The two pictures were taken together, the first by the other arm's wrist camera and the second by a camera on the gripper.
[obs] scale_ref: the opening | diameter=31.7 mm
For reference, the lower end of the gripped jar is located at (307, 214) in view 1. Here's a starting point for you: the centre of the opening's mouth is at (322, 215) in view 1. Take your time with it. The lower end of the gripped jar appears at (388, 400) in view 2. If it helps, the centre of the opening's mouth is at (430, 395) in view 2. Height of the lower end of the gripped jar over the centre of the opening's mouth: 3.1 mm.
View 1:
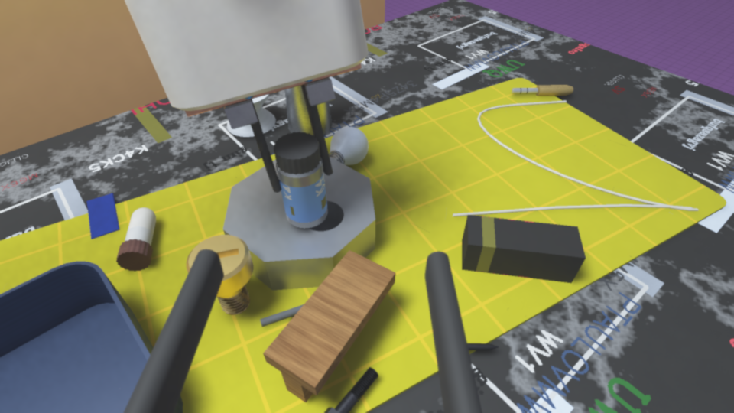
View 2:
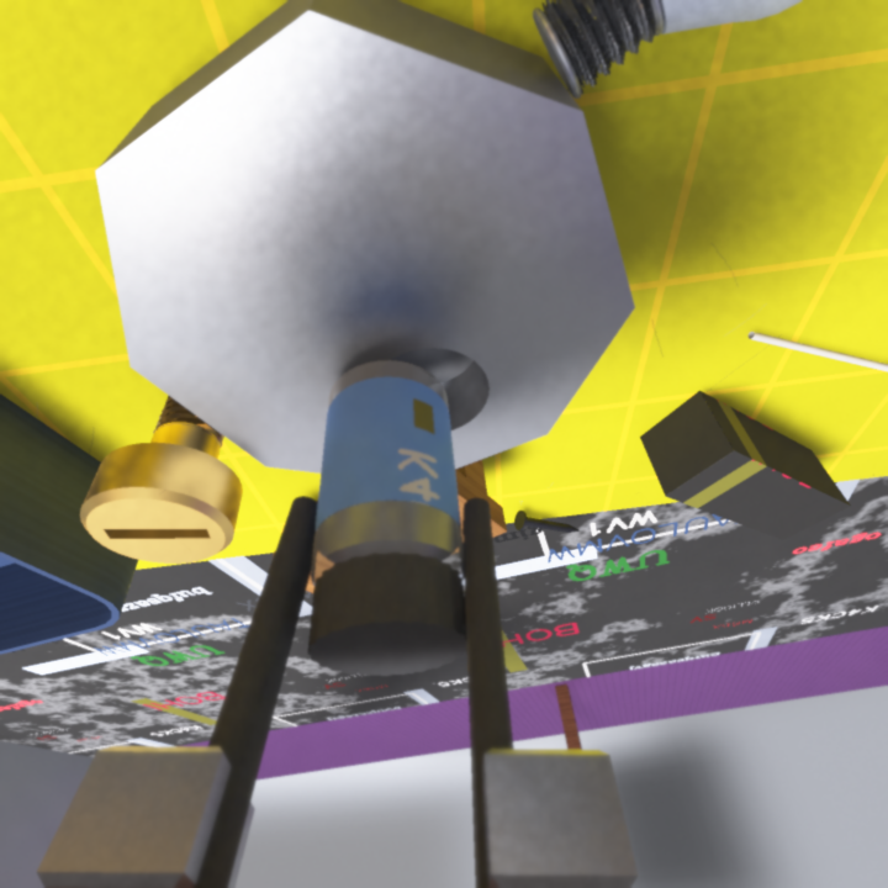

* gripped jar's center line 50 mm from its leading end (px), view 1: (298, 161)
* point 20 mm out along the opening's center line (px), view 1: (320, 195)
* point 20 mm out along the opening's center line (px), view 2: (435, 453)
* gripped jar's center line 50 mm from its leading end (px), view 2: (389, 582)
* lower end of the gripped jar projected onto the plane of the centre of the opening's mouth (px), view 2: (388, 391)
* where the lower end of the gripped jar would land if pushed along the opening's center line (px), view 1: (307, 217)
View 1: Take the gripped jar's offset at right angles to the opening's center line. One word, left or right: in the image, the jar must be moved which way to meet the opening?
right
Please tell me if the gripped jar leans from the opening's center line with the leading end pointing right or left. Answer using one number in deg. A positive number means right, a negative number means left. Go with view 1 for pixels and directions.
0
